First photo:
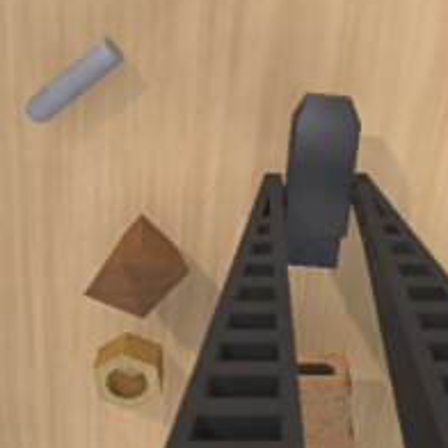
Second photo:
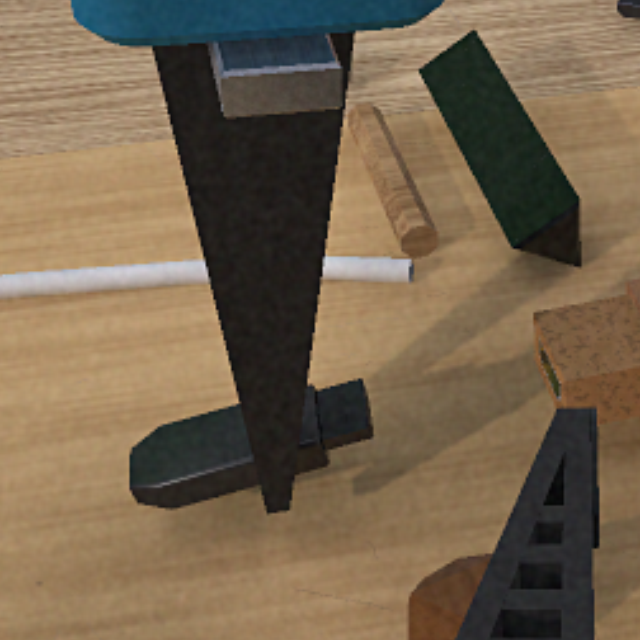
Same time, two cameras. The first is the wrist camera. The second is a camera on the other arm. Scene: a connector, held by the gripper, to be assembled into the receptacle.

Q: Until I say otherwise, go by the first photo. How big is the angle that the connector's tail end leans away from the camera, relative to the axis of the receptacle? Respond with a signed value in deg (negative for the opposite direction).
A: +11

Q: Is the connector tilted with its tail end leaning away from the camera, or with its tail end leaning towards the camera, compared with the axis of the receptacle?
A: away

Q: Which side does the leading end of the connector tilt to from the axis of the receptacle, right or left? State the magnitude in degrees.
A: left, 4 deg

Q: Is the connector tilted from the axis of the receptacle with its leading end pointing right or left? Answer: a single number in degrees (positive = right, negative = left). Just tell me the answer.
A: -4
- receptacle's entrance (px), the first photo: [309, 369]
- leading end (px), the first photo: [309, 263]
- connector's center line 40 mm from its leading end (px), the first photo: [326, 113]
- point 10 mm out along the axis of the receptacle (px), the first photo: [311, 340]
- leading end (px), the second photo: [368, 410]
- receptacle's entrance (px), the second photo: [549, 371]
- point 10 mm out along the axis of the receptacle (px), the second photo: [499, 381]
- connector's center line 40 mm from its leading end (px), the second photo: [158, 469]
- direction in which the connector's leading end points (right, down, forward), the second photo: [0.96, -0.27, 0.04]
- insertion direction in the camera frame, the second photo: [0.96, -0.18, 0.23]
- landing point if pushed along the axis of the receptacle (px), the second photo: [551, 374]
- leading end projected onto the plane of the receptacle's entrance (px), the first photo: [305, 370]

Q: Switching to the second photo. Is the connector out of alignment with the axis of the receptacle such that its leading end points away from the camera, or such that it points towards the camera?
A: towards

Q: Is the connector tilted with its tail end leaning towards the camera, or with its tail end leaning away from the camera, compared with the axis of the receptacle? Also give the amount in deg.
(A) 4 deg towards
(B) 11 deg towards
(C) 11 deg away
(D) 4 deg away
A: C
